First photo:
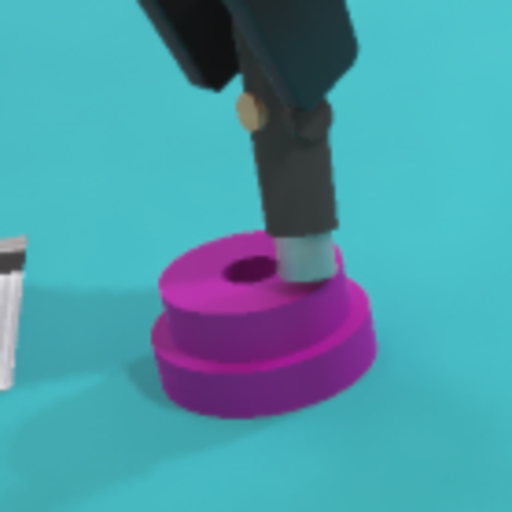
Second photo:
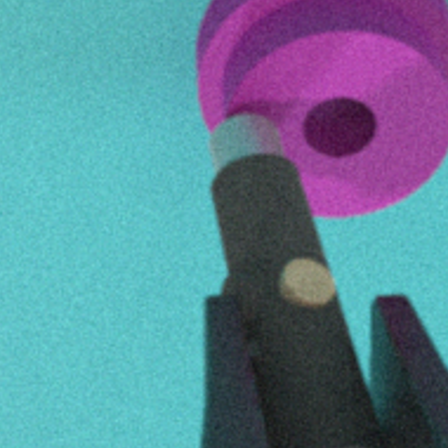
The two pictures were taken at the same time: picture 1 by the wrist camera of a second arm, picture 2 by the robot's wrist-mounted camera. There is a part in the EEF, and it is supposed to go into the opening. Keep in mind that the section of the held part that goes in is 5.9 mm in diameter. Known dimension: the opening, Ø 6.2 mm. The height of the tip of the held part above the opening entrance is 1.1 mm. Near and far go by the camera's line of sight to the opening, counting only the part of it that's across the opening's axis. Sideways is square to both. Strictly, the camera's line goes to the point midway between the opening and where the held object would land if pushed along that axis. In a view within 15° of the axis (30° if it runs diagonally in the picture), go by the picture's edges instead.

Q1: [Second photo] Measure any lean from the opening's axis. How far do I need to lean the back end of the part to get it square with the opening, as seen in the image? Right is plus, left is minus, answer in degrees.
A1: -6°
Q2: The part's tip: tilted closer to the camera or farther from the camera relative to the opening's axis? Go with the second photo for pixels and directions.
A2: Closer
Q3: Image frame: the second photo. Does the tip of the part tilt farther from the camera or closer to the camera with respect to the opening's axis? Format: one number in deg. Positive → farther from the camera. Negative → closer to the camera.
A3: -14
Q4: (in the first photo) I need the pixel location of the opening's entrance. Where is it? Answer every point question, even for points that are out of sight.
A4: [251, 270]
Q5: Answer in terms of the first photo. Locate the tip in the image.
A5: [308, 275]
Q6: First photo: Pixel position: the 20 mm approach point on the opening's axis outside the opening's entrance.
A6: [214, 96]
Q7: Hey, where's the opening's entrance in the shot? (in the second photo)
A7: [339, 127]
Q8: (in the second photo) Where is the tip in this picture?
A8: [242, 137]
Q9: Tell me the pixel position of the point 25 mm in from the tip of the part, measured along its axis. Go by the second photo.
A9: [312, 401]
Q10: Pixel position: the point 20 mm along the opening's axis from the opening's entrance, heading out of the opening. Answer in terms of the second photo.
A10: [371, 291]
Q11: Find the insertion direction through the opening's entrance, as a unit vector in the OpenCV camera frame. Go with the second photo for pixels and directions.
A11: [0.01, -0.47, 0.88]
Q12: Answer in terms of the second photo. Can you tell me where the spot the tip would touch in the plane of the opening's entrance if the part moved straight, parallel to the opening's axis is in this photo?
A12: [241, 128]
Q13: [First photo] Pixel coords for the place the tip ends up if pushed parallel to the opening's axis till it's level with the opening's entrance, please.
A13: [310, 285]
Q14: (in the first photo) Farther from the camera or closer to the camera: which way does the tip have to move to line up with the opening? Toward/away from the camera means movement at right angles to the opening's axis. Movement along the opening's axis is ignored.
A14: Farther
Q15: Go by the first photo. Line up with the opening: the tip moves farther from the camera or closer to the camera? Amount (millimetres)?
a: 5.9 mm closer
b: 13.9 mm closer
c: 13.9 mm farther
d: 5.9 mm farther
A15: d
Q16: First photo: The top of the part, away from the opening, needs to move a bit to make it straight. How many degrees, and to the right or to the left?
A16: 4° to the left
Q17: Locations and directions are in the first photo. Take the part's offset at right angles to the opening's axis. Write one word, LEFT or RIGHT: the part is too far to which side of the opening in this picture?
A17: RIGHT
